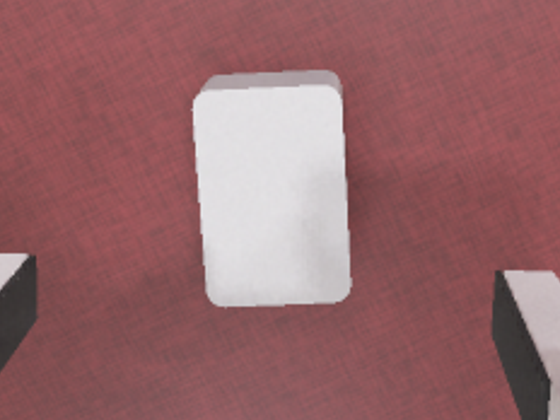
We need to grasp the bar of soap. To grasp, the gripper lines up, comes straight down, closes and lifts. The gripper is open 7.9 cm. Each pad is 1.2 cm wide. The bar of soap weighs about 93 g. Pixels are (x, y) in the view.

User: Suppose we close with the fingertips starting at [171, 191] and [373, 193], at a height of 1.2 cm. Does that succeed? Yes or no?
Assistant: Yes
